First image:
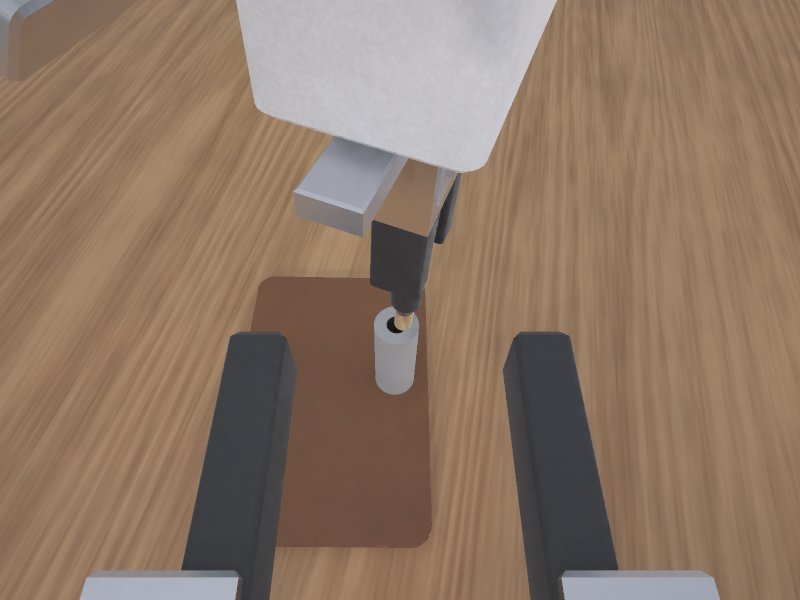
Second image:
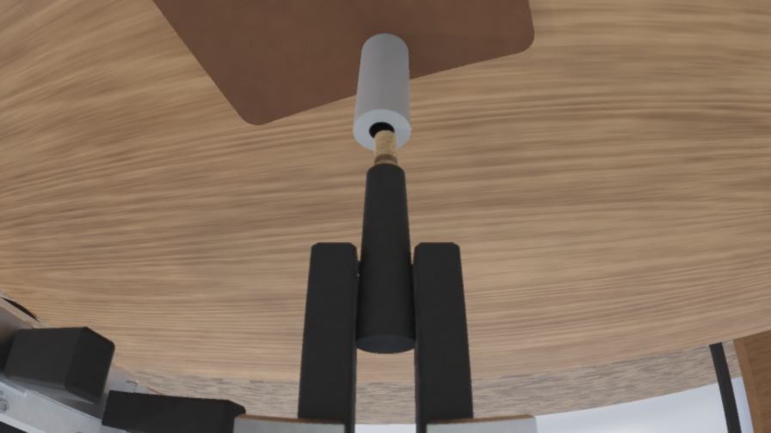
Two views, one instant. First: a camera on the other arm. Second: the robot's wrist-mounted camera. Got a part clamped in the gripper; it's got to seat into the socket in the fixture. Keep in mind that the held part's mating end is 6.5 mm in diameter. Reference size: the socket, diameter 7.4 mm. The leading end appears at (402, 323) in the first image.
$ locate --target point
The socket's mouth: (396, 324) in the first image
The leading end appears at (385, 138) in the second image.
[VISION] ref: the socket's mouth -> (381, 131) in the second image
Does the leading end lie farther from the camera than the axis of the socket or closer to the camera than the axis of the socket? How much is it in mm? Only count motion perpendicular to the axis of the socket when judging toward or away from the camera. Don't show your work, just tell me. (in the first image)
0.4 mm farther

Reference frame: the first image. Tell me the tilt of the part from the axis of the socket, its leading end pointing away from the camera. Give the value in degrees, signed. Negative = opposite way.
-0.6

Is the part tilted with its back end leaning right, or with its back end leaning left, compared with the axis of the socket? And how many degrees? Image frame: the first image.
2.1 deg right
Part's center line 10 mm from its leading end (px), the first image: (404, 307)
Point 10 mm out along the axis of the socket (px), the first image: (397, 309)
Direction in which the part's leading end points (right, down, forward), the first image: [-0.06, 0.58, 0.81]
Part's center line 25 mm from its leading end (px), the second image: (385, 208)
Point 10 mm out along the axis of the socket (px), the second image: (380, 156)
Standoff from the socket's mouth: 0.6 mm
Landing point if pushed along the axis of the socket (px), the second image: (385, 136)
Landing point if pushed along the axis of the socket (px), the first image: (402, 324)

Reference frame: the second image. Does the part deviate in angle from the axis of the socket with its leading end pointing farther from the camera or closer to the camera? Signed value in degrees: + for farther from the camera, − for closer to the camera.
-1.7

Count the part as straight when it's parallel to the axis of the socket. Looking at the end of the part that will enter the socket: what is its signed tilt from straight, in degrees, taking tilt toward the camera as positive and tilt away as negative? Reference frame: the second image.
1.7°
